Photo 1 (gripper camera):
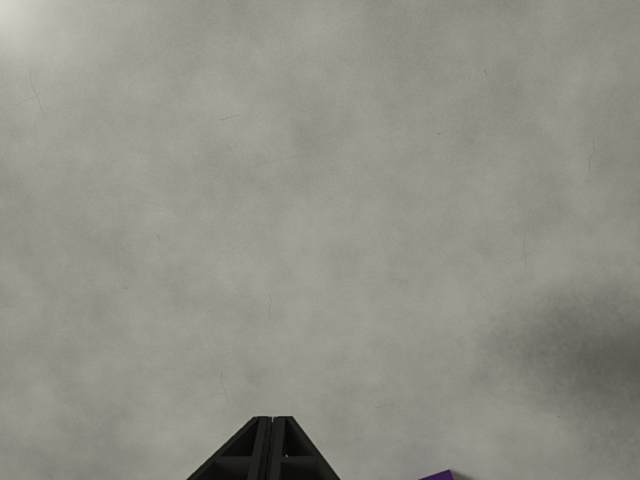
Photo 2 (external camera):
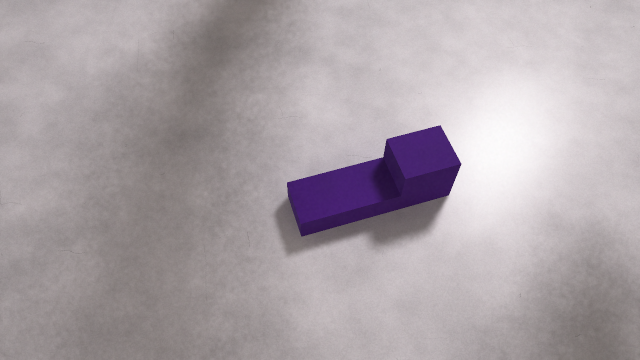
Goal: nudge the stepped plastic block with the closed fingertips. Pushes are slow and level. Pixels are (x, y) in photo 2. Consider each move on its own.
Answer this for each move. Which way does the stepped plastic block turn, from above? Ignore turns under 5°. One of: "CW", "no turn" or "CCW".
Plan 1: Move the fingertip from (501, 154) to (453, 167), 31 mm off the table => no turn
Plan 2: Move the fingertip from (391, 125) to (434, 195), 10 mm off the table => CW
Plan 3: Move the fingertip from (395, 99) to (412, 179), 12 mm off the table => CW
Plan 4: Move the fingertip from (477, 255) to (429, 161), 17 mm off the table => CCW
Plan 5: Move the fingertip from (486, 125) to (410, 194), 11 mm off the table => CW
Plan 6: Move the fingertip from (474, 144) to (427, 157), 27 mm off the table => no turn
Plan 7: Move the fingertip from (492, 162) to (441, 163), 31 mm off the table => no turn
